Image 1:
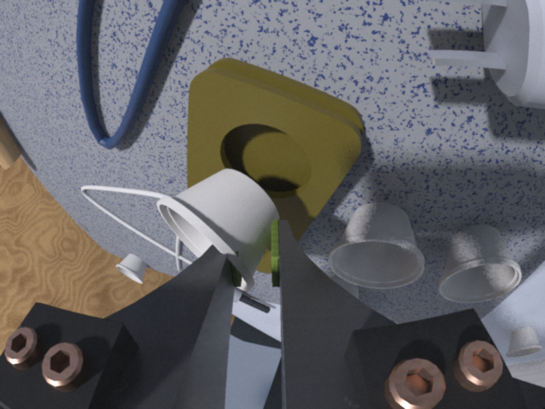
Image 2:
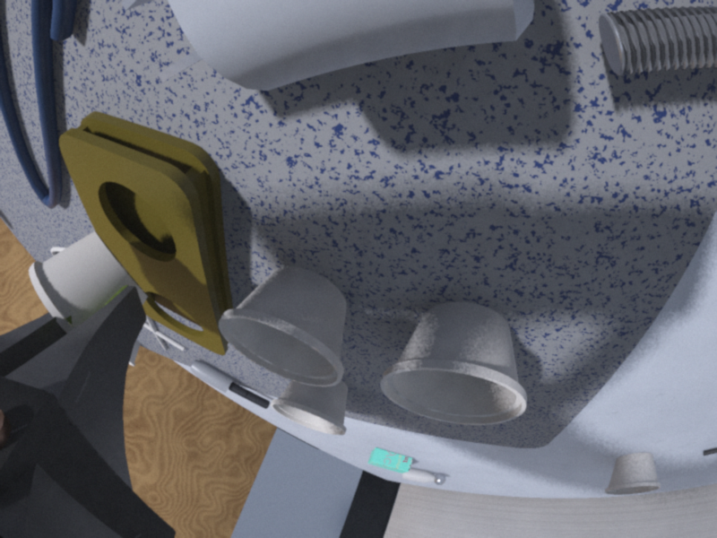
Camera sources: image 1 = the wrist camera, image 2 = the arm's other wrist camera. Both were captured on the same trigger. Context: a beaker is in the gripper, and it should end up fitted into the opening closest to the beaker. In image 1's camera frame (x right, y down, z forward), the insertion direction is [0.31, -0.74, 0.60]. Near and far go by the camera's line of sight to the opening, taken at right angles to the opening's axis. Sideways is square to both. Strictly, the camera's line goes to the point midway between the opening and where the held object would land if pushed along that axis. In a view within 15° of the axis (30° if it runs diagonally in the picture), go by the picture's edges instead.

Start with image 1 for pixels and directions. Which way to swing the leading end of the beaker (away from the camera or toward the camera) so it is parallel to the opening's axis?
Away

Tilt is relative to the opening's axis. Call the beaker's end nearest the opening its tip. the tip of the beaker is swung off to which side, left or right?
right

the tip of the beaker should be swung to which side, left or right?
left

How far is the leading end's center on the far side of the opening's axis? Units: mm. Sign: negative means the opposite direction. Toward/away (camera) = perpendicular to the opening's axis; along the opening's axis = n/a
7

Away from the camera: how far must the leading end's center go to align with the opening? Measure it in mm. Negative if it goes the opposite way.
-7

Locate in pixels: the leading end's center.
(247, 200)

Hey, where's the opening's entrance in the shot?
(263, 164)

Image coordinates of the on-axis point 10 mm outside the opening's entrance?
(252, 187)

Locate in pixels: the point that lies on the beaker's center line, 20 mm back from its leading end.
(202, 247)

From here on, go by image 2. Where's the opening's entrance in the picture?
(135, 224)

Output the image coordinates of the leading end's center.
(120, 264)

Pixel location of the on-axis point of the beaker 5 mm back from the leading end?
(108, 276)

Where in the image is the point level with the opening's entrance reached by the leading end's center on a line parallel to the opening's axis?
(140, 240)

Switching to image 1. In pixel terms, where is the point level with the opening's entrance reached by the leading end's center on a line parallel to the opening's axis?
(258, 179)

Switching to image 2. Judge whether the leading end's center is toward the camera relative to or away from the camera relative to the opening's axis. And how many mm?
Away, 6 mm

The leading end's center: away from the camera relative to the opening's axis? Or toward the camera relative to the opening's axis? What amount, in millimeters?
Away, 6 mm

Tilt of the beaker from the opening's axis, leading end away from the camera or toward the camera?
Toward
